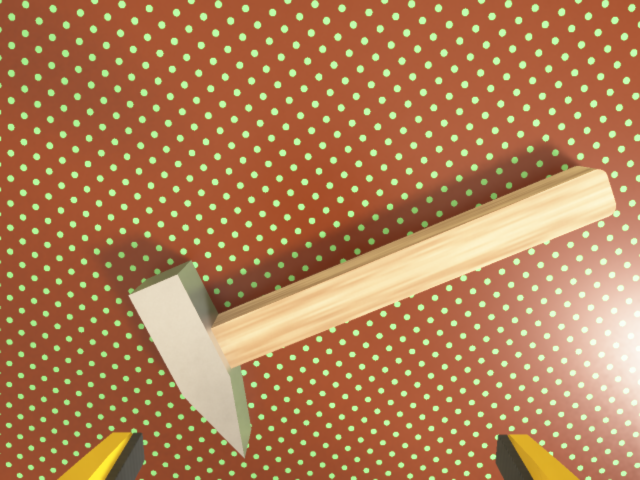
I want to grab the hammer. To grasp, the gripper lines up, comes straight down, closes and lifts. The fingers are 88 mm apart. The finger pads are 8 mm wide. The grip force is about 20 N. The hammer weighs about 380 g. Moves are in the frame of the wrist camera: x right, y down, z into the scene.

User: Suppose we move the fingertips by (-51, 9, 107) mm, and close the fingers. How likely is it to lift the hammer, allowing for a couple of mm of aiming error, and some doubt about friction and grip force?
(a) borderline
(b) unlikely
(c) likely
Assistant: a

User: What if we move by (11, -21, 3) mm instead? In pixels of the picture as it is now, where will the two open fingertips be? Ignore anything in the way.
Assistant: (193, 359) and (535, 361)

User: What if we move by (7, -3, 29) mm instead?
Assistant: (198, 398) and (484, 400)

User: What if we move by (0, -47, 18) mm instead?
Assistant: (166, 254) and (474, 255)

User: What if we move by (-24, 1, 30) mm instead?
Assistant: (100, 409) and (384, 411)

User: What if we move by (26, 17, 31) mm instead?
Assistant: (261, 461) and (544, 463)

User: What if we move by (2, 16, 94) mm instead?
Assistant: (223, 395) and (426, 396)
